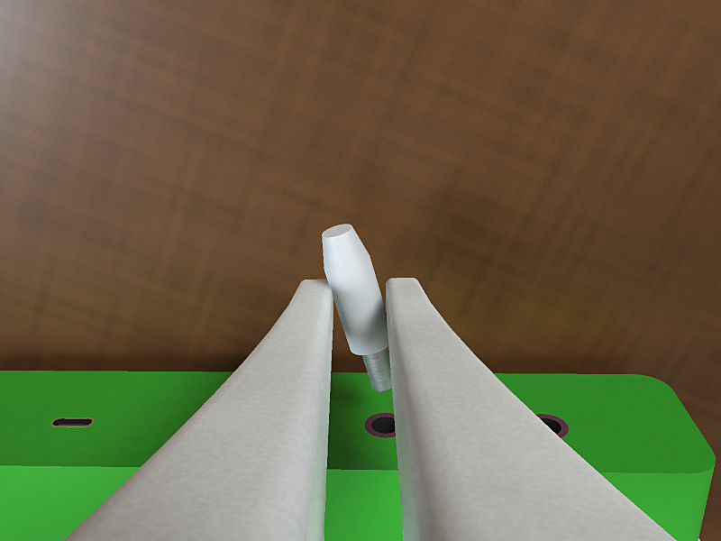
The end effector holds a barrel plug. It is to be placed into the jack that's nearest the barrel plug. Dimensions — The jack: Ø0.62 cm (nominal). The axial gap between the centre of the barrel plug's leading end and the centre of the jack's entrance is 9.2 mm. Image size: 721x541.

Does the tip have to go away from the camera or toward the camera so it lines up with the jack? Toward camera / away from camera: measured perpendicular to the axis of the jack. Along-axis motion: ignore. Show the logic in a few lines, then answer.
Tip at (385, 386), jack at (385, 425)
Gap along the axis ≈ 9.2 mm
Pushed straight in, it lands at (385, 423)
Its miss has a component of 1.9 px away from the camera
Scale that way ≈ 2.73 px/mm
Offset = 1.9 / 2.73 = 0.7 mm
So: Toward

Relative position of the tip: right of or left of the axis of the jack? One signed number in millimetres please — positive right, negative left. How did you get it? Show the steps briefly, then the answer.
Tip at (385, 386), jack at (385, 425)
Gap along the axis ≈ 9.2 mm
Pushed straight in, it lands at (385, 423)
Its miss has a component of 0.0 px left
Scale that way ≈ 4.63 px/mm
Offset = 0.0 / 4.63 = 0.0 mm
So: 0.0

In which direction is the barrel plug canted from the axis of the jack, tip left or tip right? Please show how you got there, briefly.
Tip at (385, 386)
30 mm back along its center line: (346, 260)
If it were straight, that would be at (385, 255)
The difference has a component of 39.2 px left
At about 5.11 px/mm, that's 39.2 / 5.11 = 7.7 mm
Its tail end leans asin(7.7 / 30) = 15° that way, so its tip points right
So: Right

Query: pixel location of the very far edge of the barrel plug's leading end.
(385, 381)

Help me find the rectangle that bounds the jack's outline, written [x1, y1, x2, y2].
[371, 416, 399, 433]

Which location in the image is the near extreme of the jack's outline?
(385, 433)

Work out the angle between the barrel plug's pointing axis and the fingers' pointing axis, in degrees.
90 deg

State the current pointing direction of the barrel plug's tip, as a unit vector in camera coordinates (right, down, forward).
[0.27, 0.89, 0.38]
